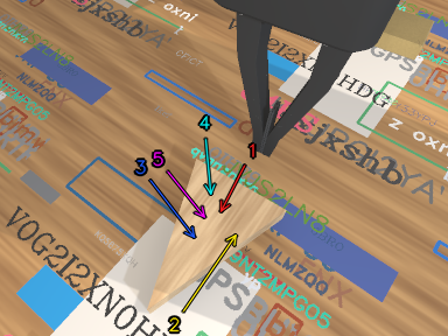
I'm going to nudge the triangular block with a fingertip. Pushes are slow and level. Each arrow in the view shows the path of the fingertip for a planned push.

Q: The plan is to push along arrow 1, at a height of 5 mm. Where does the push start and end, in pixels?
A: From (244, 165) to (221, 211)

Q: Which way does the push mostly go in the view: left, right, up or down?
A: down

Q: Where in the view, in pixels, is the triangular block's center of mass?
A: (212, 225)

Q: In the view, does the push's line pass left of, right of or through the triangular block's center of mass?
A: Through it

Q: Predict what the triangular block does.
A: It slides along with almost no turn.
